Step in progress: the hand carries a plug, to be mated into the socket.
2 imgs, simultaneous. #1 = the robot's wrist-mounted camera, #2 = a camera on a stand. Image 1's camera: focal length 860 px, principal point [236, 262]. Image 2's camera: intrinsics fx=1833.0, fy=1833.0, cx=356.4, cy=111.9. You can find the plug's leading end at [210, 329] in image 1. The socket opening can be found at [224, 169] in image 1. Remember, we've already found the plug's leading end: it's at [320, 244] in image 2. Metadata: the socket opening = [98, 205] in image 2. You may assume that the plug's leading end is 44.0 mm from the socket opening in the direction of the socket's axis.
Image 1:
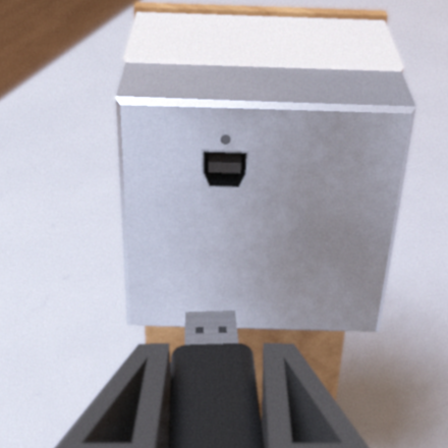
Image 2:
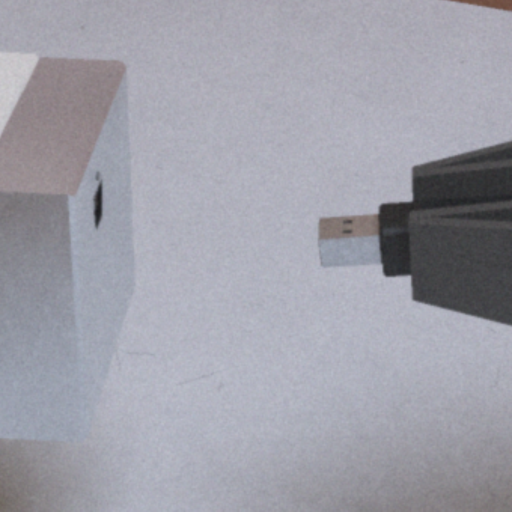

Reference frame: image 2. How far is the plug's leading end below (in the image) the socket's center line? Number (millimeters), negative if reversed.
5.5

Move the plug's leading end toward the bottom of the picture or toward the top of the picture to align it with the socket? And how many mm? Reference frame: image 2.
Up, 5.5 mm
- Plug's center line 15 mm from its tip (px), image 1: [213, 385]

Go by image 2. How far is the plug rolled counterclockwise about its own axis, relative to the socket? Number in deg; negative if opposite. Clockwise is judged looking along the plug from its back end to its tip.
2
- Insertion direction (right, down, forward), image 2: [-1.00, -0.04, 0.04]
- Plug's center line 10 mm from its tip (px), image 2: [370, 241]
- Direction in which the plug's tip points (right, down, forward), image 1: [-0.05, -0.48, 0.88]

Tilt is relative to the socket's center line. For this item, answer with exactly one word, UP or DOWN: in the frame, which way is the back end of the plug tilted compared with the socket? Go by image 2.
UP

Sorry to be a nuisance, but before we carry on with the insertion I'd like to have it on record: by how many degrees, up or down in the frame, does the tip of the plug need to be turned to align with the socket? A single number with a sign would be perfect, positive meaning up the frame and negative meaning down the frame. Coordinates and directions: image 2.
+7°
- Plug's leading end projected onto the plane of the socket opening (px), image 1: [216, 193]
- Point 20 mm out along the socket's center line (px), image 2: [199, 210]
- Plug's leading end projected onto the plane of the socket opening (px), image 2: [98, 233]
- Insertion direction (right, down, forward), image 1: [0.00, -0.57, 0.82]

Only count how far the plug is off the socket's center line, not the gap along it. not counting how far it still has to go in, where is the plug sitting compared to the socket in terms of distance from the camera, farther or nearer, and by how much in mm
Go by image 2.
farther, 1.4 mm

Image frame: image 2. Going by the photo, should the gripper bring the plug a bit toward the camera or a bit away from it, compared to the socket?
A bit toward the camera, 1.4 mm.
